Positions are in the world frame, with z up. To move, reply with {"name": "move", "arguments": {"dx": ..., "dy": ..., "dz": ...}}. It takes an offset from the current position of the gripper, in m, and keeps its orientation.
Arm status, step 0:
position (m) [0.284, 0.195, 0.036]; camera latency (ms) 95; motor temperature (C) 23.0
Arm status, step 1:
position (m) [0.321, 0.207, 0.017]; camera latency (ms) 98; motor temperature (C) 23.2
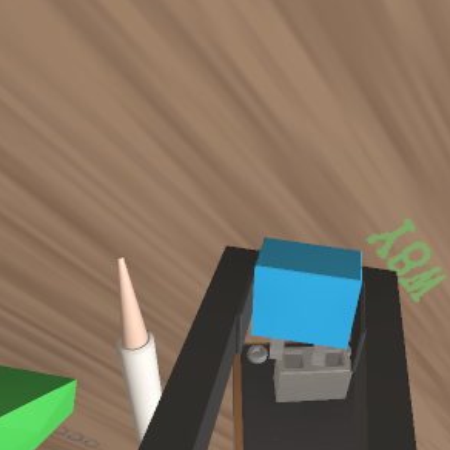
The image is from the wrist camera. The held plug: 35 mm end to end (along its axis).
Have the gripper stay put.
{"name": "move", "arguments": {"dx": 0.000, "dy": 0.000, "dz": 0.000}}
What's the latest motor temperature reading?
23.2 C
